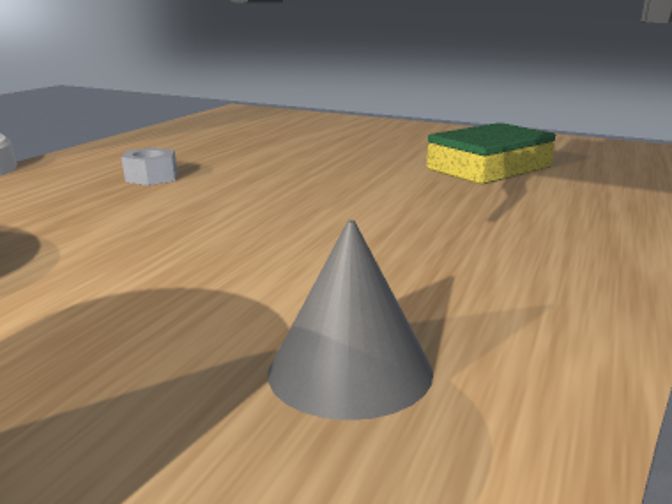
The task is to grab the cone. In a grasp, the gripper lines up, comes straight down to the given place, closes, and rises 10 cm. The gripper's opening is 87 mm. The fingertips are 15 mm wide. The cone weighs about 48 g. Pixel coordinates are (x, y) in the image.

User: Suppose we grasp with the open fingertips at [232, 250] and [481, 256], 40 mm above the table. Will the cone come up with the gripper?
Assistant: No.
